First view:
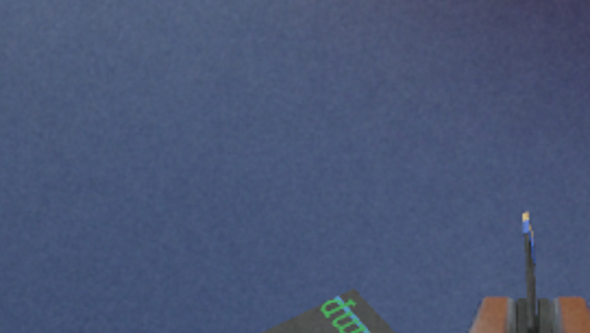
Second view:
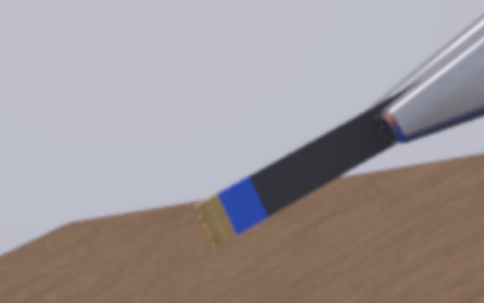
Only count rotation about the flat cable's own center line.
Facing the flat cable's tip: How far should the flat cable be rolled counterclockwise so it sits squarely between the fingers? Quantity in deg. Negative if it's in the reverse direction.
10

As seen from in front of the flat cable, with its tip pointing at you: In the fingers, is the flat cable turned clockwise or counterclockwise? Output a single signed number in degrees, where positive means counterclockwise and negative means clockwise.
-10

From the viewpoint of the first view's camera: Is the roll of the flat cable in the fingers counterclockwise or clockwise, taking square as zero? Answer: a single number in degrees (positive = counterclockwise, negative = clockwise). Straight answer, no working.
10

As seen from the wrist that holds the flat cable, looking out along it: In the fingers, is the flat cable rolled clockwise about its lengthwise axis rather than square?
no
